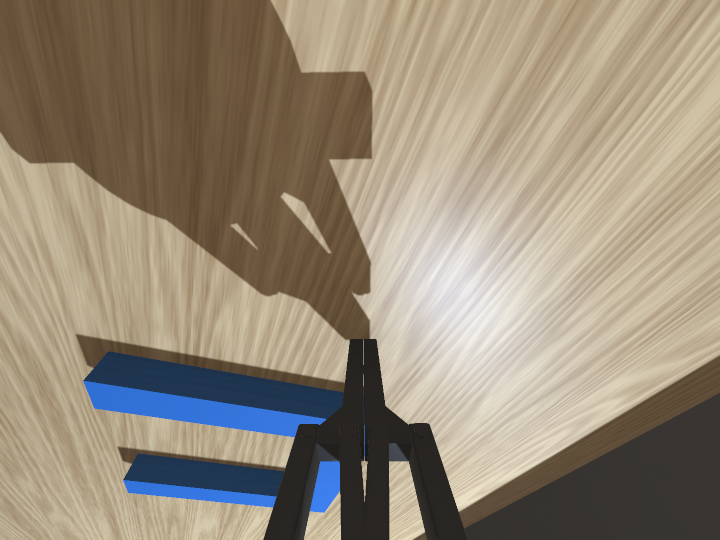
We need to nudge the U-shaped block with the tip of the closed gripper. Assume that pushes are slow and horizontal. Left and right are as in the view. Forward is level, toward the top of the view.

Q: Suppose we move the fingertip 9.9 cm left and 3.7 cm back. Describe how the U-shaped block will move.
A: It slides, and turns counterclockwise by about 15° (seen from above).
